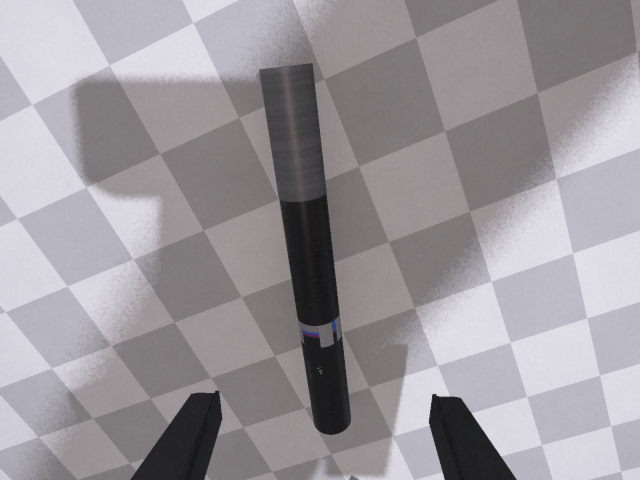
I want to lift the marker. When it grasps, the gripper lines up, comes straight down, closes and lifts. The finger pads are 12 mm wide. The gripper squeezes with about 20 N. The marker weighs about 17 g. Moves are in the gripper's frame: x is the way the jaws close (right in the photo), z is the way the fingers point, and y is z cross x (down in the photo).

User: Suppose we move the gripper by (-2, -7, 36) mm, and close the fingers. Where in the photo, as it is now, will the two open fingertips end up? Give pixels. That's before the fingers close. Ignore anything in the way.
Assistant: (235, 321) and (406, 323)

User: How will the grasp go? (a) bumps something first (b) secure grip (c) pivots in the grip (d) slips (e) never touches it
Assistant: b
